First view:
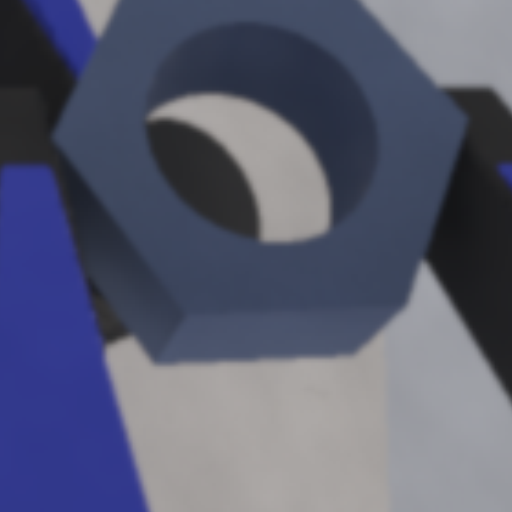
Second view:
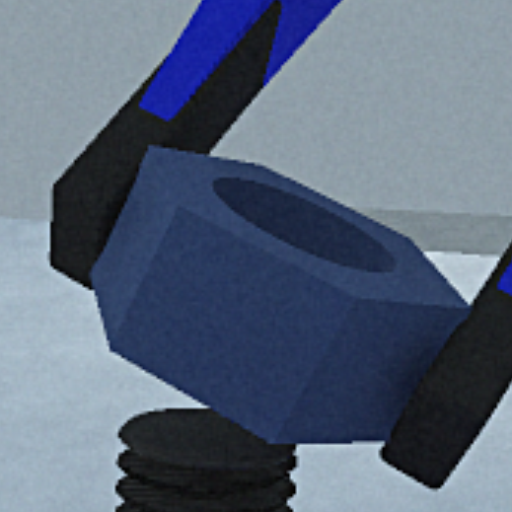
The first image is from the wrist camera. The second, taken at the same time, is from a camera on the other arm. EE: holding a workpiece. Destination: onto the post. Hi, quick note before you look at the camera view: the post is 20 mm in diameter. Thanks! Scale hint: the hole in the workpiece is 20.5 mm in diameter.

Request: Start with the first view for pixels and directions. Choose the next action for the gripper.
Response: Tilt the workpiece's tail end 12.4° toward the bottom of the picture and 21.0° to the far side, pivoting on its leading end. Shift the workpiece 2.3 mm to the far side. Then slide it straight on.
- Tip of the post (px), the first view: (187, 205)
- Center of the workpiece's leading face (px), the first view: (223, 193)
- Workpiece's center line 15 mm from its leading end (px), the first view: (256, 135)
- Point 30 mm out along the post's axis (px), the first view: (384, 110)
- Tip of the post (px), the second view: (207, 430)
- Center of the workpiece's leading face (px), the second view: (231, 356)
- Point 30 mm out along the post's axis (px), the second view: (220, 162)
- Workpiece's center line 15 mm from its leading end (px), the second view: (294, 239)
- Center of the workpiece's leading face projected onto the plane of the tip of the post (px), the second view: (227, 429)
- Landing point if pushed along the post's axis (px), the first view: (173, 216)
